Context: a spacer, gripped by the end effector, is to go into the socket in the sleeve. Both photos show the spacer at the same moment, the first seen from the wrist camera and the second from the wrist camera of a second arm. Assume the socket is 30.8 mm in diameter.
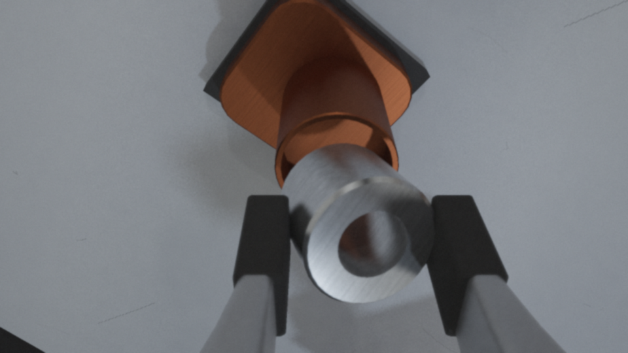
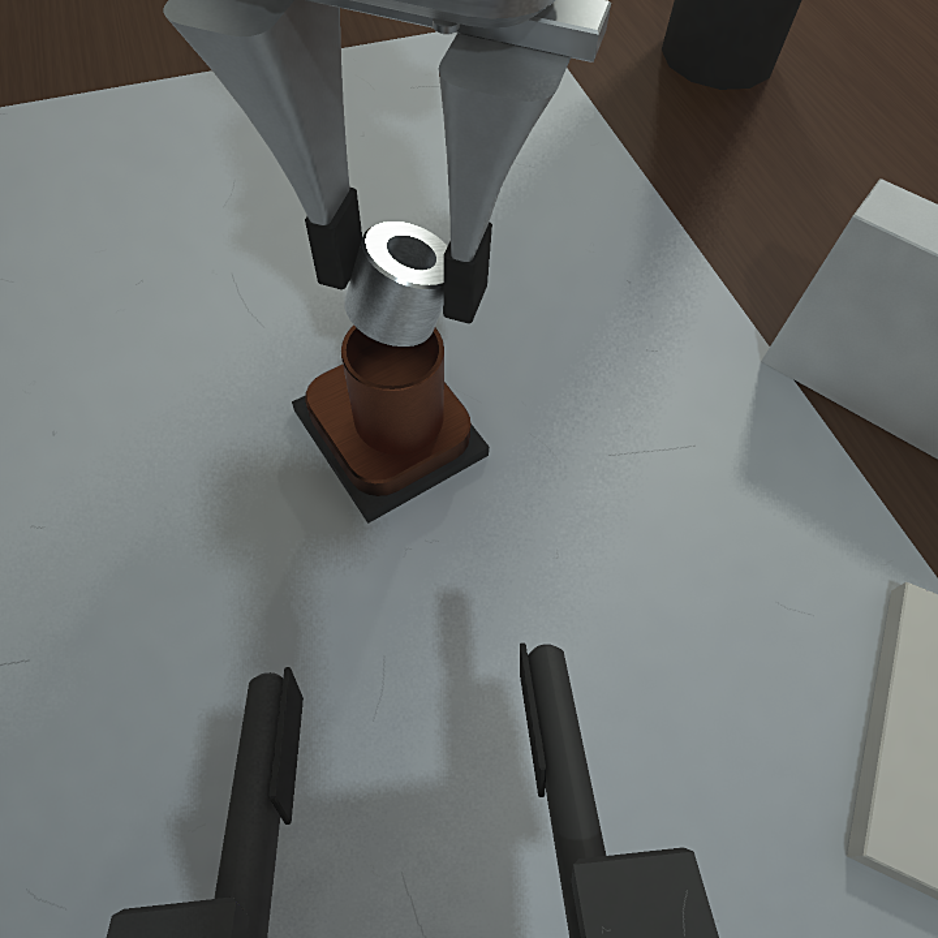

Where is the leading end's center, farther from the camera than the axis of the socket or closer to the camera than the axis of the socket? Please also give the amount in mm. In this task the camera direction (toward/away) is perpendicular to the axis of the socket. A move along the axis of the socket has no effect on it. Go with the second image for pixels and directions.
farther, 1 mm

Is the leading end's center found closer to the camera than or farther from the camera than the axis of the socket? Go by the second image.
farther

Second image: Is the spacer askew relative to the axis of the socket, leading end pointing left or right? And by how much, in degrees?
left, 19 deg

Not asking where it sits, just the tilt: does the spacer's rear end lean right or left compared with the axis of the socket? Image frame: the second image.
right

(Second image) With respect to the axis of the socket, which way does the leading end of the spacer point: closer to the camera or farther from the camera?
closer

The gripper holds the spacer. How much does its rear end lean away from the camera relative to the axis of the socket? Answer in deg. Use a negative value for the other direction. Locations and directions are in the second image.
+6

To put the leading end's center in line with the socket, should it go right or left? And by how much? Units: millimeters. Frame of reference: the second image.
0 mm
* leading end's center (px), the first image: (337, 199)
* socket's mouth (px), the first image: (336, 168)
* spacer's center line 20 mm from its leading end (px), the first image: (366, 236)
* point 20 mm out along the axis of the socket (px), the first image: (339, 214)
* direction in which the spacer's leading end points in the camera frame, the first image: [-0.26, -0.35, 0.90]
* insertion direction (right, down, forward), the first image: [0.00, -0.56, 0.83]
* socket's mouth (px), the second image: (392, 348)
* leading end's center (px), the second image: (390, 312)
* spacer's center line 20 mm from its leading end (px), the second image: (408, 262)
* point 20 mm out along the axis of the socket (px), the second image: (388, 306)
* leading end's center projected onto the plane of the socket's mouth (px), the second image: (393, 345)
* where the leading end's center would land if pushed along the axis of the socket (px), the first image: (335, 164)

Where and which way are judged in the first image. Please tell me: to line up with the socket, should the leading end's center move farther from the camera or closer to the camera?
farther

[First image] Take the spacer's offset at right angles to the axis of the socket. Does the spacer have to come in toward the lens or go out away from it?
out
